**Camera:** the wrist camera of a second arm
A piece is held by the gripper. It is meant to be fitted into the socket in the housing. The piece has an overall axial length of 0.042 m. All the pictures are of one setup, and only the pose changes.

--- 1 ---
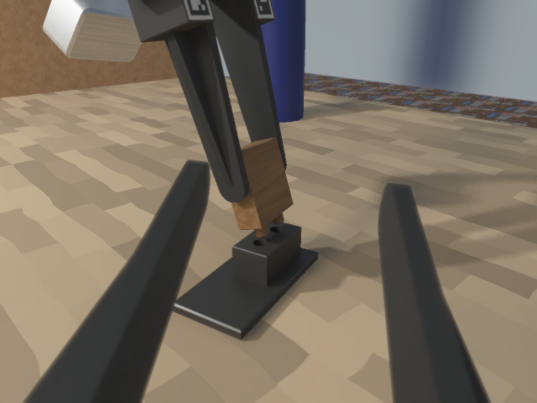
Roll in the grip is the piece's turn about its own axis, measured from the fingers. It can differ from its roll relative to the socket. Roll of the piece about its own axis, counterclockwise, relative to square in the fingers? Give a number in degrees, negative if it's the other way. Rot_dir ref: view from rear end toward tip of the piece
0
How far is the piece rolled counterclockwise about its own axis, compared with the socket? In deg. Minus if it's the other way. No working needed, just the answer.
1
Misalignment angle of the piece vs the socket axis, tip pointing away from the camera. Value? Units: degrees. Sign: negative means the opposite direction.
-9
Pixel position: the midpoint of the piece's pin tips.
x=270, y=228

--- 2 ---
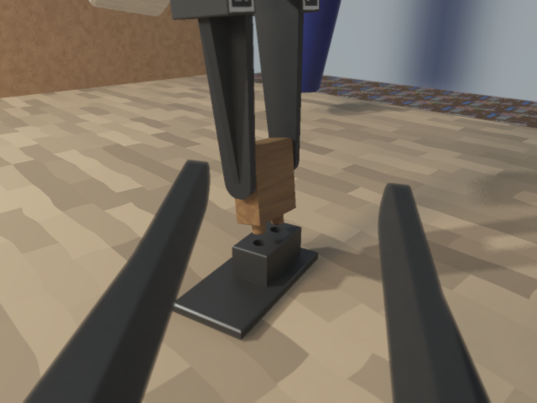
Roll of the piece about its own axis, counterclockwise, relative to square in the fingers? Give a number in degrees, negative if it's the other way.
1
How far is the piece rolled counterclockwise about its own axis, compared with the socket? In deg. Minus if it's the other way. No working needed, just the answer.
-2
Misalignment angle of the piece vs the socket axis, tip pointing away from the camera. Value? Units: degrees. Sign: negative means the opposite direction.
-9
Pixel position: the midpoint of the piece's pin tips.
x=268, y=228

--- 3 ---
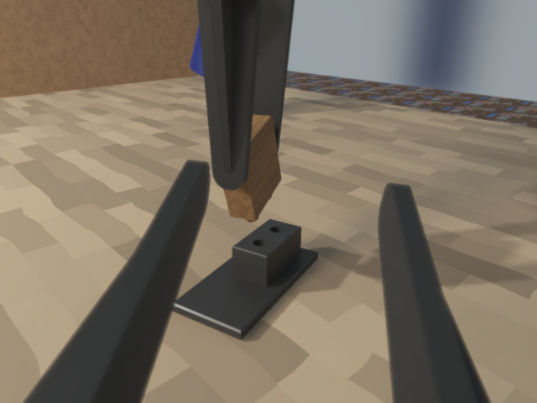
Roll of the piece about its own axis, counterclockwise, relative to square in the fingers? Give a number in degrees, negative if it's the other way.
-5
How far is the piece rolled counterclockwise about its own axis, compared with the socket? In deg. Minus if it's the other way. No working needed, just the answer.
7
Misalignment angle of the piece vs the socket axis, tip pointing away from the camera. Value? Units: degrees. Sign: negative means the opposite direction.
15
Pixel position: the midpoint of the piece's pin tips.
x=259, y=207

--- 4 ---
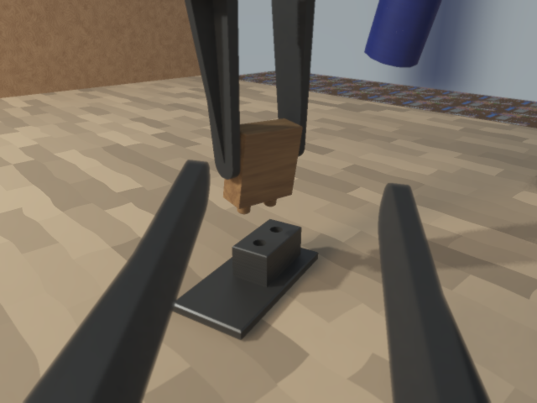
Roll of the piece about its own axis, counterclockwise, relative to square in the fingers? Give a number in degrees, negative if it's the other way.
-1
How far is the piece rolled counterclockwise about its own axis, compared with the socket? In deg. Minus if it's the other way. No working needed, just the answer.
-20
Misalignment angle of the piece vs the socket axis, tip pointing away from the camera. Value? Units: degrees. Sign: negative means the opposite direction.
4
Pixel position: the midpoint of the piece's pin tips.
x=256, y=207

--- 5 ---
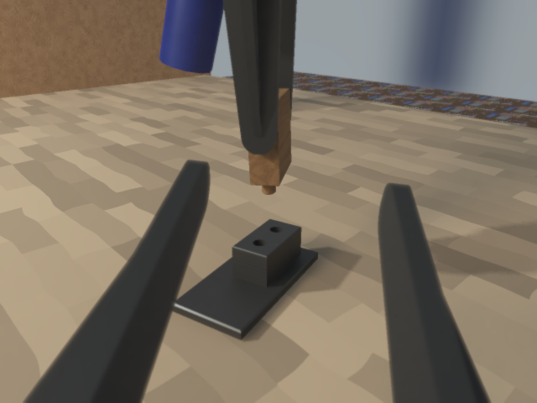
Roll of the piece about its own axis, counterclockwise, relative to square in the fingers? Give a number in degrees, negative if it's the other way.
0
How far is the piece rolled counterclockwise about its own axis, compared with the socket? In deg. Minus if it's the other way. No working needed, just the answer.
19
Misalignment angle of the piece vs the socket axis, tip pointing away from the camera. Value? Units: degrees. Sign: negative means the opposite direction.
0
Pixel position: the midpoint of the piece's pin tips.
x=272, y=185

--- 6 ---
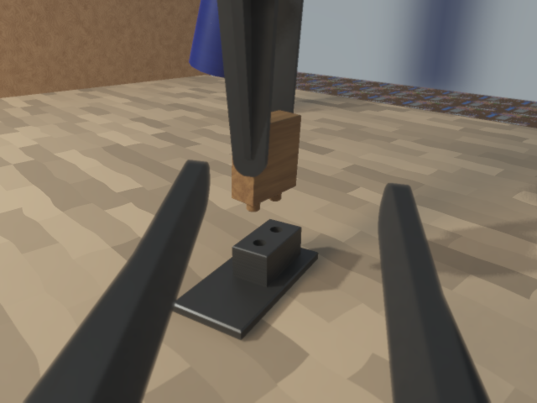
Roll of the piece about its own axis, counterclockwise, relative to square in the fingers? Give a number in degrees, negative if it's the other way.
-22
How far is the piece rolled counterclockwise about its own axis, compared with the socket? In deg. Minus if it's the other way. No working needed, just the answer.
-8
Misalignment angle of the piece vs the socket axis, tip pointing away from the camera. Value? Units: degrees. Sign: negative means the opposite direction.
1
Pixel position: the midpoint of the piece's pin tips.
x=264, y=204

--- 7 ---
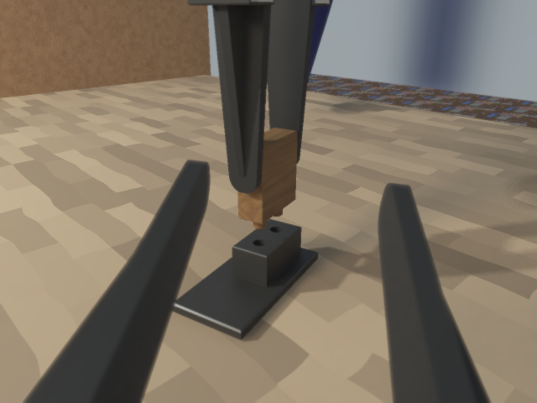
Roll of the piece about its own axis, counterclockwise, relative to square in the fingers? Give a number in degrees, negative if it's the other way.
0
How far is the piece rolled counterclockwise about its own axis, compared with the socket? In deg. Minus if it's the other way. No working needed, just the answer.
0
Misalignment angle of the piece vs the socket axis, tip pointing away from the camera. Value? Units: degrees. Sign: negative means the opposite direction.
0
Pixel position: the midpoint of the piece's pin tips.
x=268, y=220

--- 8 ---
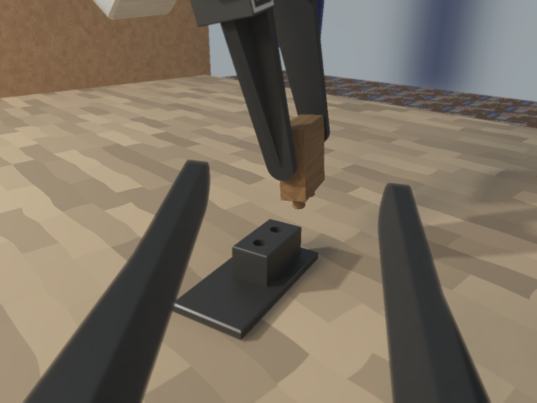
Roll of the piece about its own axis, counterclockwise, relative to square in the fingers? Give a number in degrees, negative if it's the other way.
8
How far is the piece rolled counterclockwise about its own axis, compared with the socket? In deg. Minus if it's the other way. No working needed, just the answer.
8
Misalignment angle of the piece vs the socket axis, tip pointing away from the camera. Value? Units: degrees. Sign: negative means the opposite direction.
-1
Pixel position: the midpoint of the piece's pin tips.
x=304, y=201
